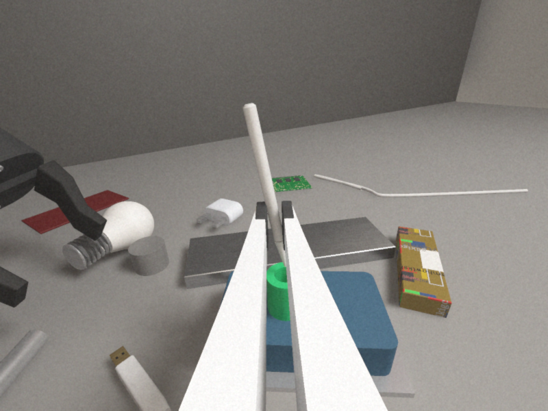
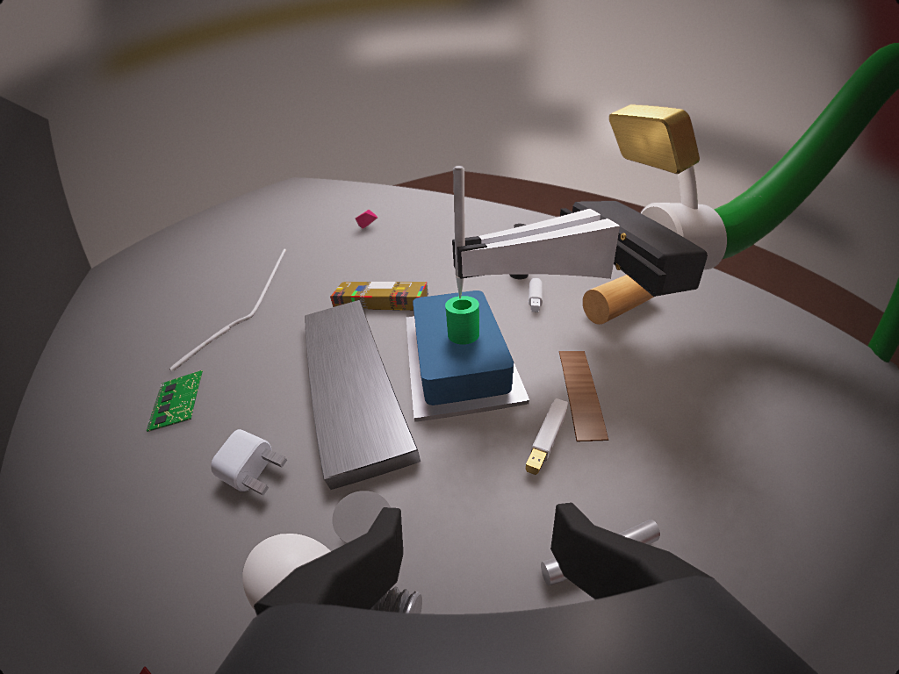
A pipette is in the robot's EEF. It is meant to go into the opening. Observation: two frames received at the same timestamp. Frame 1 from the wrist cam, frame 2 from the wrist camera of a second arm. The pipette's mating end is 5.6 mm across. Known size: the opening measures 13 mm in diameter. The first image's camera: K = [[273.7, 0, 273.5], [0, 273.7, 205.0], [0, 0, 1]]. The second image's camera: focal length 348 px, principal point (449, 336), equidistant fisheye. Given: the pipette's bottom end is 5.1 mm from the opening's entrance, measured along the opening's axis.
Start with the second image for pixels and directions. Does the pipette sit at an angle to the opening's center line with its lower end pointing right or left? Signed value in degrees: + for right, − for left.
-2.1

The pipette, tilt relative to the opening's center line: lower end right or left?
left

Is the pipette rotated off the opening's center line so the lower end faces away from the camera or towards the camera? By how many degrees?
away, 9.4°
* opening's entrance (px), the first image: (285, 274)
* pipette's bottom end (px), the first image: (285, 266)
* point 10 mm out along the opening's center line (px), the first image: (285, 260)
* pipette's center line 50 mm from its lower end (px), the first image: (267, 186)
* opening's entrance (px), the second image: (462, 304)
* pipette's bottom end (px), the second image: (460, 298)
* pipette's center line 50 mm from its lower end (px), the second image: (459, 231)
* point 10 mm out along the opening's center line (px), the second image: (461, 291)
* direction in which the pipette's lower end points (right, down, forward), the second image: [0.03, 0.69, 0.72]
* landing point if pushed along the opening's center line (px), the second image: (460, 304)
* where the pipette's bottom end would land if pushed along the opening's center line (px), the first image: (285, 273)
